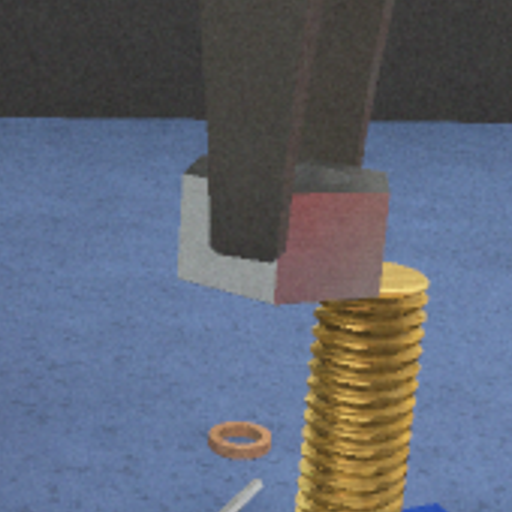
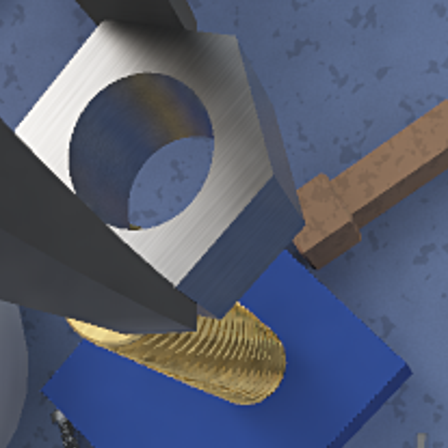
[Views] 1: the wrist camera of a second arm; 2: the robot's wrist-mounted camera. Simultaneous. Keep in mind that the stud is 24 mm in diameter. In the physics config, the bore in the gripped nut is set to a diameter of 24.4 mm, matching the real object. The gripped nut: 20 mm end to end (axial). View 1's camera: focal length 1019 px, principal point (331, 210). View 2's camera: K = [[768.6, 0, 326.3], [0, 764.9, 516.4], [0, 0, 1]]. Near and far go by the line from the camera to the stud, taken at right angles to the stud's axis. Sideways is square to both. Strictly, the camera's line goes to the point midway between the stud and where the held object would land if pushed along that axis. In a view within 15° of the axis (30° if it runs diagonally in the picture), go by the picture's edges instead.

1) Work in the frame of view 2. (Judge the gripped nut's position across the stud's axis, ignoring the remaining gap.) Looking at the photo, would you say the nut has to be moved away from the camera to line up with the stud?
Yes
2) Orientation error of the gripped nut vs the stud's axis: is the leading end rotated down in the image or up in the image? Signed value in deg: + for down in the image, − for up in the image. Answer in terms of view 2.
0
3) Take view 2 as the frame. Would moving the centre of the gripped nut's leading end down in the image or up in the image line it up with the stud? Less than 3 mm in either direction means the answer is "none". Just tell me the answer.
down
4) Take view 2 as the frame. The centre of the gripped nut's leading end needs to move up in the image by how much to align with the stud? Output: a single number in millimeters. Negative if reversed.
-20.0
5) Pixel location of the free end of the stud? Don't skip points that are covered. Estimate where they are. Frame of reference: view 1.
(374, 273)
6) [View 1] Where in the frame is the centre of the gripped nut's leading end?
(282, 273)
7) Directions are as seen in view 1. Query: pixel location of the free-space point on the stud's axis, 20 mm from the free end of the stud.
(384, 178)
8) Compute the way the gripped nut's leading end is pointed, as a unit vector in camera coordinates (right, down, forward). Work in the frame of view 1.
[-0.09, 0.98, 0.20]
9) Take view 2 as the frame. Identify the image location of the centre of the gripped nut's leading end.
(190, 204)
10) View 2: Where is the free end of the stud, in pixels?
(111, 283)
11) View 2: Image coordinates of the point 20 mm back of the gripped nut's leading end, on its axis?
(140, 152)
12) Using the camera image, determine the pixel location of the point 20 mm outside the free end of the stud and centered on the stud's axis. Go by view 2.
(49, 246)
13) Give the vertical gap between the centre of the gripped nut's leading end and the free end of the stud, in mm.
0.4 mm
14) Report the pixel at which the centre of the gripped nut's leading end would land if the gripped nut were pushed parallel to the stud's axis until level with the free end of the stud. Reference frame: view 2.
(191, 205)
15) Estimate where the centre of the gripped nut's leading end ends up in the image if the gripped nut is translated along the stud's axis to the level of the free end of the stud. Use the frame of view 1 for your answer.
(282, 275)
